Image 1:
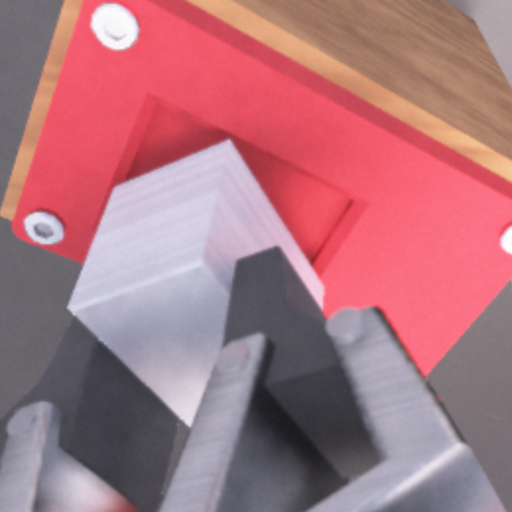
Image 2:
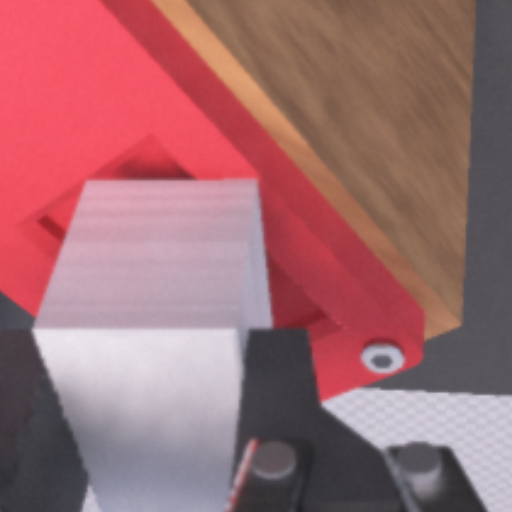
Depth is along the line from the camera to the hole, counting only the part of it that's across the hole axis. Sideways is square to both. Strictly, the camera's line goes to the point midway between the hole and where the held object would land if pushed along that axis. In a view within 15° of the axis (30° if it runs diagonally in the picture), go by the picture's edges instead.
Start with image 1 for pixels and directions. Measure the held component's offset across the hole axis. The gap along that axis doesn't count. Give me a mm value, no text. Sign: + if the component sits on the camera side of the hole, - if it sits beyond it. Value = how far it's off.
-3.0

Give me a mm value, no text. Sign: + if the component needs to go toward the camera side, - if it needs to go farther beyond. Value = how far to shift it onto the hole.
3.0

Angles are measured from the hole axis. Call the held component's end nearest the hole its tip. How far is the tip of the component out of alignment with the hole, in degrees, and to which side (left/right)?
2 degrees, right

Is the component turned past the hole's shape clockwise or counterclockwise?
clockwise

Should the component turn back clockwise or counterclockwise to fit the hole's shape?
counterclockwise

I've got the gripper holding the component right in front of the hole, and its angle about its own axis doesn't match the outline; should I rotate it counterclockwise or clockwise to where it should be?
Rotate it 35° counterclockwise.

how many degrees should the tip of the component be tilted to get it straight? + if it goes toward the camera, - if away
-7°

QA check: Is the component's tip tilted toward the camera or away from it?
The tip is tilted 7° toward the camera.
